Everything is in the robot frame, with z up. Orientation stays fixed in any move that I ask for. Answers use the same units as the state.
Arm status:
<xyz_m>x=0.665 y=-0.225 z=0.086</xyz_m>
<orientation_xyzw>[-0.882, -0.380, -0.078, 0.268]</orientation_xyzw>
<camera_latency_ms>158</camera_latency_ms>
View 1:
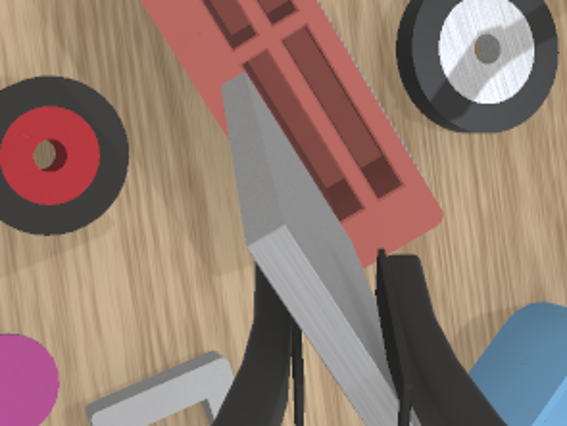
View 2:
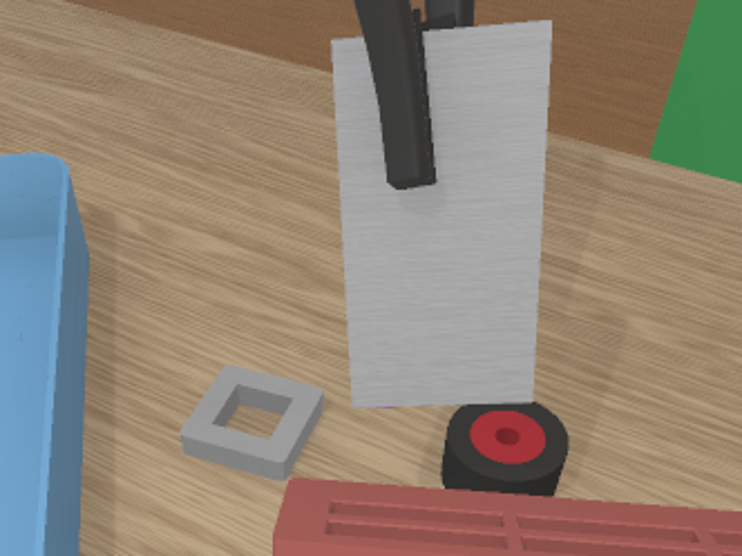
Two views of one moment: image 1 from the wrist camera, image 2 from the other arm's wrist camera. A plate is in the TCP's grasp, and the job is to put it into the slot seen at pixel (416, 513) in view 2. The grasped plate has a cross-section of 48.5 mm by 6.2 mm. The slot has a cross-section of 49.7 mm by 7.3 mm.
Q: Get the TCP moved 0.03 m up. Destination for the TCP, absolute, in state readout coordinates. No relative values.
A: x=0.665 y=-0.225 z=0.116
